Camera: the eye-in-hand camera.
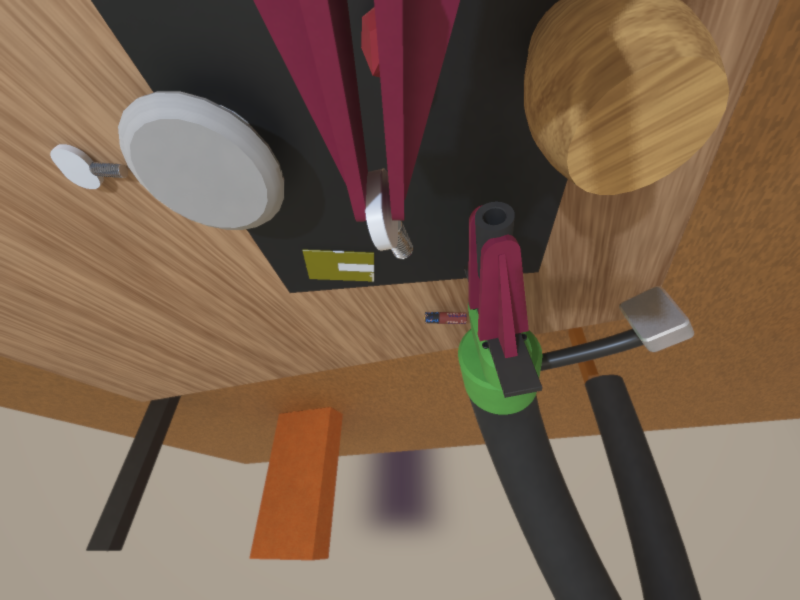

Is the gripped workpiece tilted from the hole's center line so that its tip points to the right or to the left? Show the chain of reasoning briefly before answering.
Tip at (403, 250)
30 mm back along its center line: (384, 211)
If it were straight, that would be at (387, 204)
The difference has a component of 3.7 px to the left
At about 2.46 px/mm, that's 3.7 / 2.46 = 1.5 mm
Its tail end leans asin(1.5 / 30) = 3° that way, so its tip points to the right
=> Right
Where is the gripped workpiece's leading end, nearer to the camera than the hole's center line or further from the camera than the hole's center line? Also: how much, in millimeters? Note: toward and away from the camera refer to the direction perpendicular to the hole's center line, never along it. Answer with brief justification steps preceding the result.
Tip at (403, 250), hole at (494, 215)
Gap along the axis ≈ 2.6 mm
Pushed straight in, it lands at (404, 253)
Its miss has a component of 20.5 px nearer to the camera
Scale that way ≈ 1.59 px/mm
Offset = 20.5 / 1.59 = 12.9 mm
=> Nearer, 12.9 mm
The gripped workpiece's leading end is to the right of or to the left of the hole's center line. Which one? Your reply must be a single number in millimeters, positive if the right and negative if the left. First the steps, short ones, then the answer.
Tip at (403, 250), hole at (494, 215)
Gap along the axis ≈ 2.6 mm
Pushed straight in, it lands at (404, 253)
Its miss has a component of 94.5 px to the left
Scale that way ≈ 2.1 px/mm
Offset = 94.5 / 2.1 = 45.0 mm
=> -45.0
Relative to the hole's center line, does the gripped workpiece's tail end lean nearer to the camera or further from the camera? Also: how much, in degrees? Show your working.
Tip at (403, 250)
30 mm back along its center line: (384, 211)
If it were straight, that would be at (387, 204)
The difference has a component of 6.2 px nearer to the camera
At about 1.8 px/mm, that's 6.2 / 1.8 = 3.4 mm
Its tail end leans asin(3.4 / 30) = 7° that way, so its tip points further from the camera
=> Nearer, 7°
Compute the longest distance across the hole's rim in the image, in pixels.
23 px
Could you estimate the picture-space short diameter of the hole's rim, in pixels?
17 px
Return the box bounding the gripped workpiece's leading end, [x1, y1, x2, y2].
[394, 241, 413, 258]
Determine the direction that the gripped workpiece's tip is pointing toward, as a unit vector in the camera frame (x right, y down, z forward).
[0.27, 0.37, 0.89]
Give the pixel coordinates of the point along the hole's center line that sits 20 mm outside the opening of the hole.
(495, 183)
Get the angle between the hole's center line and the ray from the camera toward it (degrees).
43°
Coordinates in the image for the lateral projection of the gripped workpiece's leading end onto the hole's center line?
(494, 211)
